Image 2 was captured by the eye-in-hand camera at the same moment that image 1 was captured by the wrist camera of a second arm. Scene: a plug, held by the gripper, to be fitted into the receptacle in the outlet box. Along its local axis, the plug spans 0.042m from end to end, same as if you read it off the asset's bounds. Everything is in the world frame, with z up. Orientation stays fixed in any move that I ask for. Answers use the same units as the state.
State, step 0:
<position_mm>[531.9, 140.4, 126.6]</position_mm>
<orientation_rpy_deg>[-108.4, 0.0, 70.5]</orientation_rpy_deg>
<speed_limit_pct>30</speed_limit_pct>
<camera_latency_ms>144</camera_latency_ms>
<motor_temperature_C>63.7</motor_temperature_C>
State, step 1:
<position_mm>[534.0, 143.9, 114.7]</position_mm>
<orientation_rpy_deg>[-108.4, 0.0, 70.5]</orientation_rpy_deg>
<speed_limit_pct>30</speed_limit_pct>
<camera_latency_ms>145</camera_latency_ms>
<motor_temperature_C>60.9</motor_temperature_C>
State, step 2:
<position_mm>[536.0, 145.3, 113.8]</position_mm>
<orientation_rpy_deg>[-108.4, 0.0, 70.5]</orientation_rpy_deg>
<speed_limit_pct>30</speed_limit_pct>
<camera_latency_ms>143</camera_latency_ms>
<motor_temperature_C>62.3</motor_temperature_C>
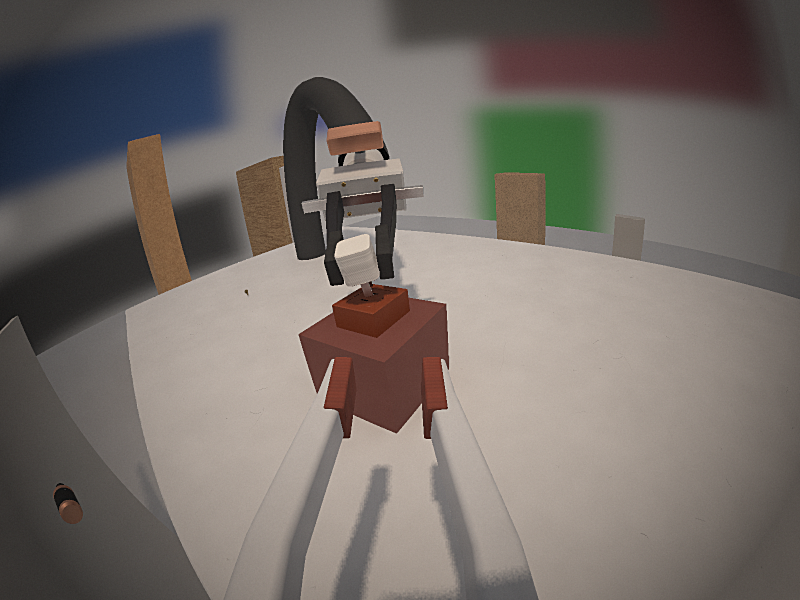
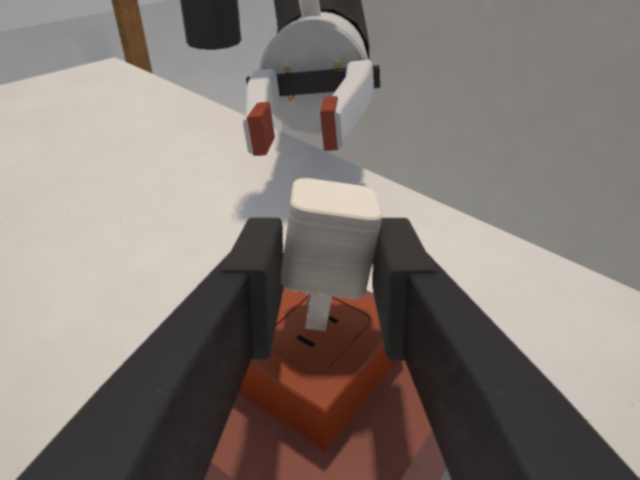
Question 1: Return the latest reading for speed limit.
30%
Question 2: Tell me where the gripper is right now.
[536.0, 145.3, 113.8]
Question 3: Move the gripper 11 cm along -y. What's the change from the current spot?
[0.0, -110.0, 0.0]
